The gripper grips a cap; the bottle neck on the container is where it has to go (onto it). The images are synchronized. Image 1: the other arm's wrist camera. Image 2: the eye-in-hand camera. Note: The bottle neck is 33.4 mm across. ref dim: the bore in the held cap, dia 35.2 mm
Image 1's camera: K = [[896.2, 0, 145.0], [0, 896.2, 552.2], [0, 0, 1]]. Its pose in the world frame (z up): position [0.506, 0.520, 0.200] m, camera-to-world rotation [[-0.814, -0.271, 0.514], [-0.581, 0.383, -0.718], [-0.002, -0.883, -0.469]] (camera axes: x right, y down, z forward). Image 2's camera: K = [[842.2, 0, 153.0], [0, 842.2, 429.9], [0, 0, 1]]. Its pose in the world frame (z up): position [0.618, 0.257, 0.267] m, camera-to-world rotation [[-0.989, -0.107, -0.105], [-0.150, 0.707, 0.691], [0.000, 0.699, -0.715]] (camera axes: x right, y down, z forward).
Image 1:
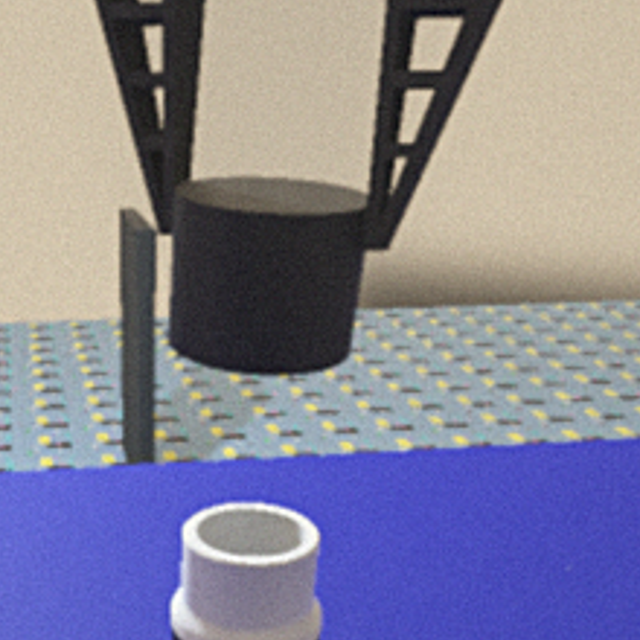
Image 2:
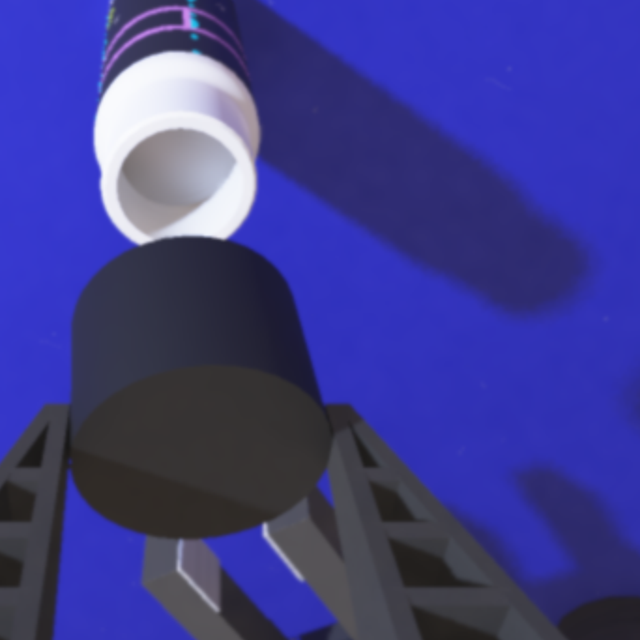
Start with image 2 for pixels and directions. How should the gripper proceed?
Swing the cap's back end 3.2° left and 2.6° to the near side, pivoting on its leading end. Shift the cap 2.1 mm to the near side. Then push it straight on.
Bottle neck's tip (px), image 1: (250, 531)
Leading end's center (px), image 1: (258, 344)
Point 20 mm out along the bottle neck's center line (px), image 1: (255, 455)
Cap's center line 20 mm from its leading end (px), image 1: (267, 251)
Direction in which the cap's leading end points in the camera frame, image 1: [-0.03, 0.85, 0.52]
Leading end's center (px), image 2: (183, 329)
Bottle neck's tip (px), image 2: (179, 188)
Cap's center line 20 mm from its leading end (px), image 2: (194, 409)
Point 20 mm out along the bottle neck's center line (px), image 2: (181, 238)
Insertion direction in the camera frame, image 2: [0.00, -0.70, 0.72]
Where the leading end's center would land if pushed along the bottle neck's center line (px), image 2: (178, 197)
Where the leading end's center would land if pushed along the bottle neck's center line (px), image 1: (247, 534)

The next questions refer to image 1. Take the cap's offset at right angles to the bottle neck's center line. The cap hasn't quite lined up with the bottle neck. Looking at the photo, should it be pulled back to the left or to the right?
It should be pulled back to the right.
